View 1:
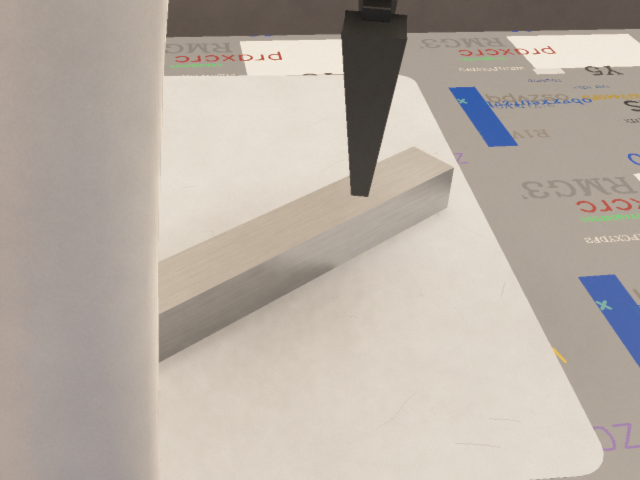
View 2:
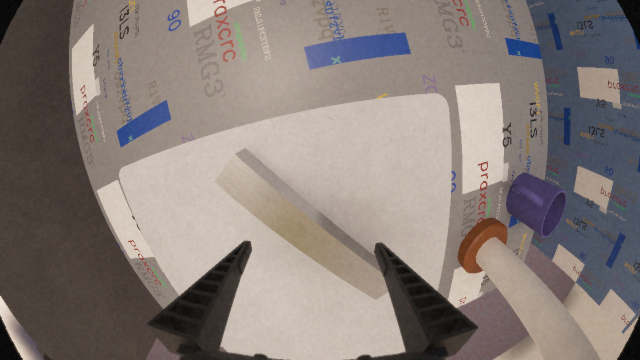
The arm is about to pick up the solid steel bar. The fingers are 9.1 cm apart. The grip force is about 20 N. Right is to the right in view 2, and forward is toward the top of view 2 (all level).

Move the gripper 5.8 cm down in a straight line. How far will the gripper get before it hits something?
About 4.8 cm
